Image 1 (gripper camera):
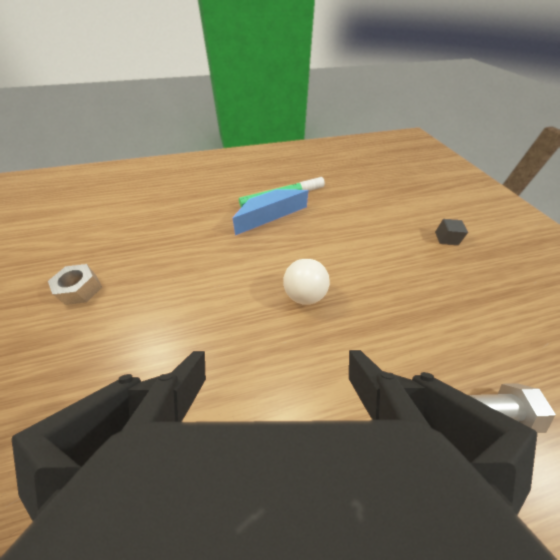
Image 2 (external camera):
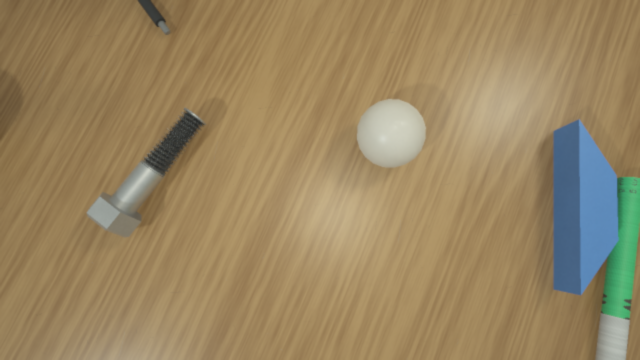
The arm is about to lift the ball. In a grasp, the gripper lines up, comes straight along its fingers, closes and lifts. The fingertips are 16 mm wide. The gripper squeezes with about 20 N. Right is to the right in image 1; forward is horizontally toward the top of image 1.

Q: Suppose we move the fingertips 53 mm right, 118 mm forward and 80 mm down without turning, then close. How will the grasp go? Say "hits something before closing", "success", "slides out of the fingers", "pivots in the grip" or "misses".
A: hits something before closing

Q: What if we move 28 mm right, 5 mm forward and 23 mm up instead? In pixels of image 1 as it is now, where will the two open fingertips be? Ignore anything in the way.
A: (259, 336) and (419, 335)

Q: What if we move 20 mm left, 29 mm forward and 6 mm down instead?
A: (182, 320) and (305, 320)

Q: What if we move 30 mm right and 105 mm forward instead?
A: (269, 229) and (364, 229)

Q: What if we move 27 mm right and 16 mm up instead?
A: (257, 353) and (415, 352)

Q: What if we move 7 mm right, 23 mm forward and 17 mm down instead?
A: (229, 338) and (347, 338)

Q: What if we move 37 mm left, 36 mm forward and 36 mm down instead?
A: (172, 333) and (276, 333)

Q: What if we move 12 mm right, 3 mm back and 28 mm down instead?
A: (234, 387) and (359, 386)
